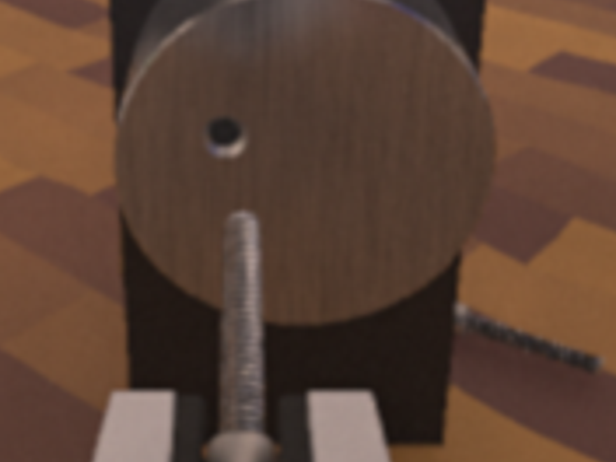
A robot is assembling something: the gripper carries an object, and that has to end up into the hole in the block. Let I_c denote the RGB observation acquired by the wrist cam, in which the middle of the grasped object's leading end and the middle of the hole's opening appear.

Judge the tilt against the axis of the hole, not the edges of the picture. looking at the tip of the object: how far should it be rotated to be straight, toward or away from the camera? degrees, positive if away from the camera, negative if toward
+13°
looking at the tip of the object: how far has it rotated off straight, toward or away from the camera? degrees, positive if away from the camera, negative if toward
-13°
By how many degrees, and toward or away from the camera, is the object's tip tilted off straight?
13 degrees, toward the camera.
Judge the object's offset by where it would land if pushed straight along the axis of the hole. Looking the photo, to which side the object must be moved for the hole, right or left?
Left
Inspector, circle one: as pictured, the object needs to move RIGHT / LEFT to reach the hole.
Left
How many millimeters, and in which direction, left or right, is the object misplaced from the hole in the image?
2.4 mm, right
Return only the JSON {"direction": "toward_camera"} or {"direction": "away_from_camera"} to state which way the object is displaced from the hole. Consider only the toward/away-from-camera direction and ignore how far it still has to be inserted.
{"direction": "toward_camera"}
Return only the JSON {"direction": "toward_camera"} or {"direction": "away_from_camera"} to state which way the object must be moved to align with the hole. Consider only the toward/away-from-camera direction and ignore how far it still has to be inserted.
{"direction": "away_from_camera"}
